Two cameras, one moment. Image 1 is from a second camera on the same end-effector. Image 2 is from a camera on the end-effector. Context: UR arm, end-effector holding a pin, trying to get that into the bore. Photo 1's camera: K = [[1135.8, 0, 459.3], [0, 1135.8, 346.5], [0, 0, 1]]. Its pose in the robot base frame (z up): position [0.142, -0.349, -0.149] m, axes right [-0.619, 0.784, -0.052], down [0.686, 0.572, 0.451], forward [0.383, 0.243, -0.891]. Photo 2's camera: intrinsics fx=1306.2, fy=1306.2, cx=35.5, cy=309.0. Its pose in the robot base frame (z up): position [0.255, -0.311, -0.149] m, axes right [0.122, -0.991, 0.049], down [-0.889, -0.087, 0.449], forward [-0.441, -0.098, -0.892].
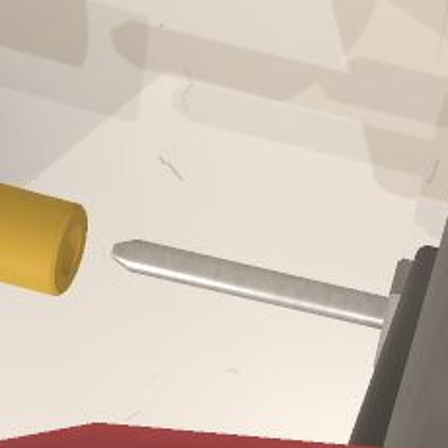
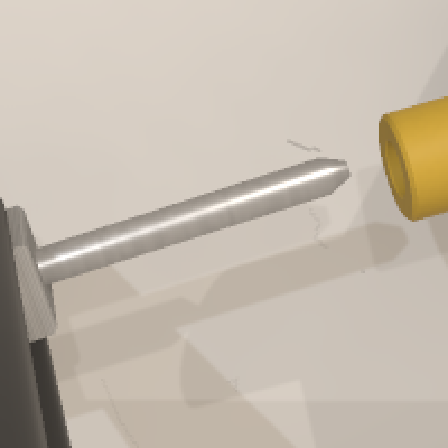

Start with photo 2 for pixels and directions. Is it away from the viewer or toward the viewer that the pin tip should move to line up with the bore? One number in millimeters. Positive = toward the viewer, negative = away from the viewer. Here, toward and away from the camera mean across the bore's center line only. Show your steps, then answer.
Photo 2: tip at (347, 168), bore at (394, 169)
Photo 1: tip at (113, 250), bore at (71, 251)
Let g be the gap along the axis, d the offset away from photo 2's camera, and s the offset downward in photo 2
s ≈ -1.3 mm
In photo 2 it looks 4.5 mm out along the axis: 0.98 g + 0.2 d = 4.5
In photo 1 it looks -1.3 mm across the axis (down is positive): -0.78 d - 0.62 s = -1.3
Solving: g = 4.0 mm, d = 2.7 mm
=> 2.7
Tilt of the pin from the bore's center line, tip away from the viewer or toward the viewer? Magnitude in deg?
Toward, 1°
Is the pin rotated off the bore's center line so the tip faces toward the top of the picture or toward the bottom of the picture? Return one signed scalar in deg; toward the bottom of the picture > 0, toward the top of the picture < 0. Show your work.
Tip at (347, 168)
30 mm back along its center line: (70, 257)
If it were straight, that would be at (67, 248)
The difference has a component of 9.2 px toward the bottom of the picture
At about 9.53 px/mm, that's 9.2 / 9.53 = 1.0 mm
Its tail end leans asin(1.0 / 30) = 2° that way, so its tip points toward the top of the picture
=> -2
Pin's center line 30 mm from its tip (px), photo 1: (358, 307)
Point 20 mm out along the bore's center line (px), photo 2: (202, 224)
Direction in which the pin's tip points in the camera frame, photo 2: [0.95, -0.30, -0.10]
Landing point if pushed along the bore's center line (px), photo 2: (386, 157)
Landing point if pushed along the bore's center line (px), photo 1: (80, 242)
